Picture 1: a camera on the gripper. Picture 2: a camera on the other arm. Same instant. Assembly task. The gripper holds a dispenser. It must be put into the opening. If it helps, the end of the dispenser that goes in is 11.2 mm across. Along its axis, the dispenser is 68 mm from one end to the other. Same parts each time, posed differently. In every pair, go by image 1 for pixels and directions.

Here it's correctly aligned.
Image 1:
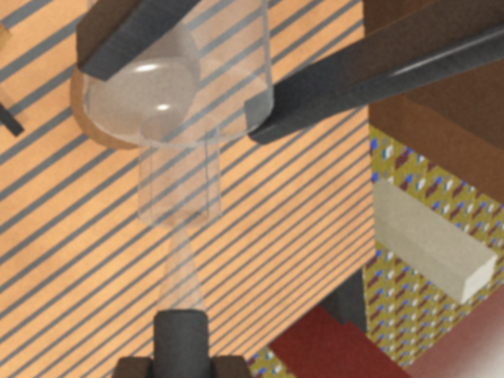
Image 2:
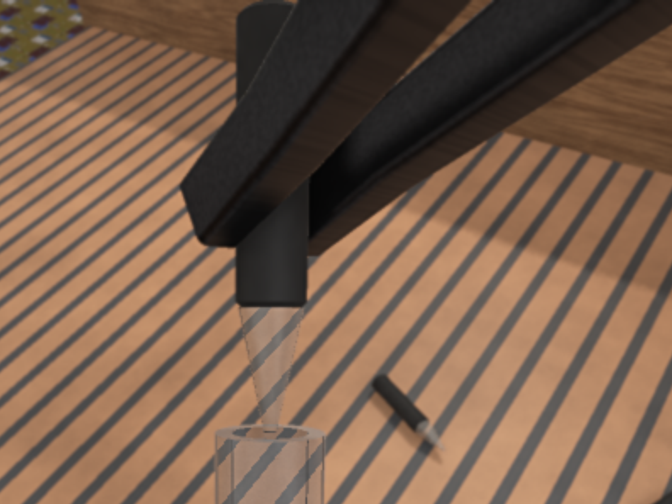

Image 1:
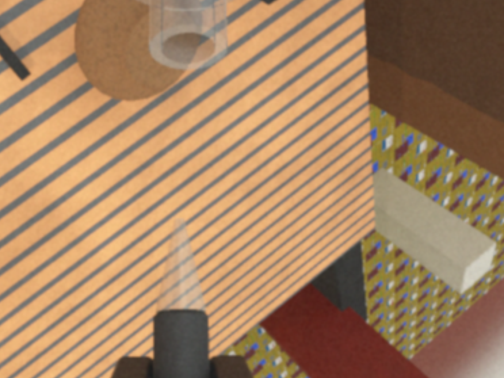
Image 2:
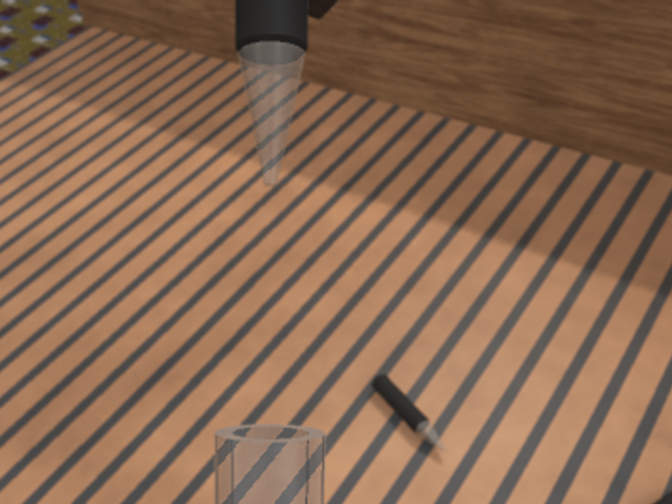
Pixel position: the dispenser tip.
(179, 219)

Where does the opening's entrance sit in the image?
(188, 48)

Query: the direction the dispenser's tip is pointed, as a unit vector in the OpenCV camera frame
[-0.01, -0.96, 0.26]

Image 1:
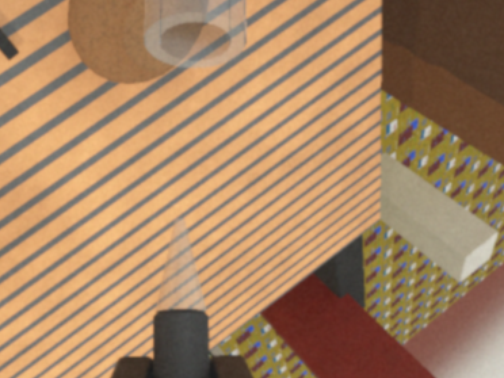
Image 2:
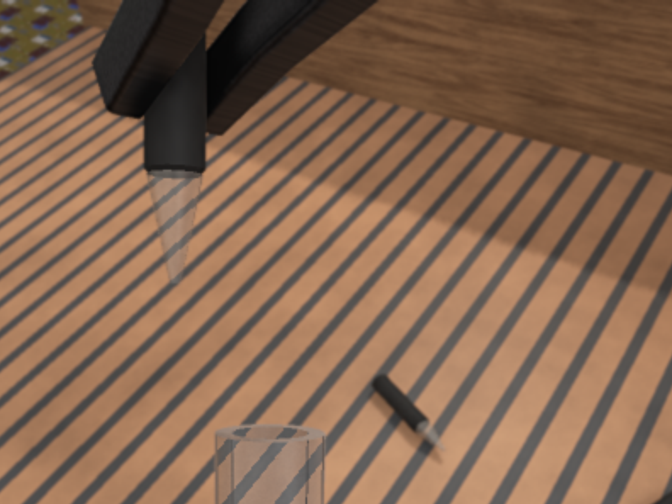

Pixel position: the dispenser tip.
(179, 219)

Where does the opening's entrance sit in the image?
(195, 42)

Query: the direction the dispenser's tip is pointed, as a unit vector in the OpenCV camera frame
[-0.01, -0.96, 0.26]

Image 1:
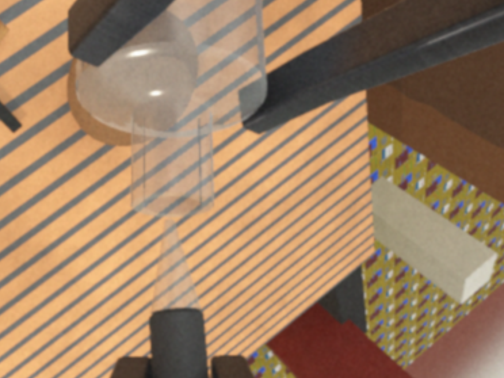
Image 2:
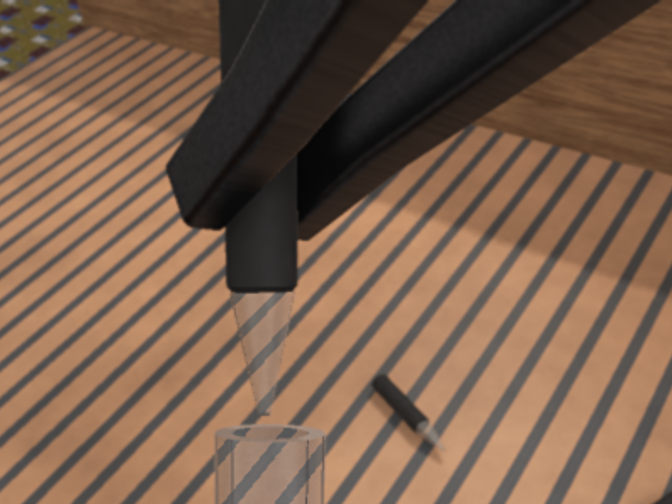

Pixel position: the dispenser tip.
(169, 220)

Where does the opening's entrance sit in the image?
(172, 205)

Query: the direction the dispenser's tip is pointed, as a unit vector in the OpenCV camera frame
[-0.07, -0.95, 0.29]
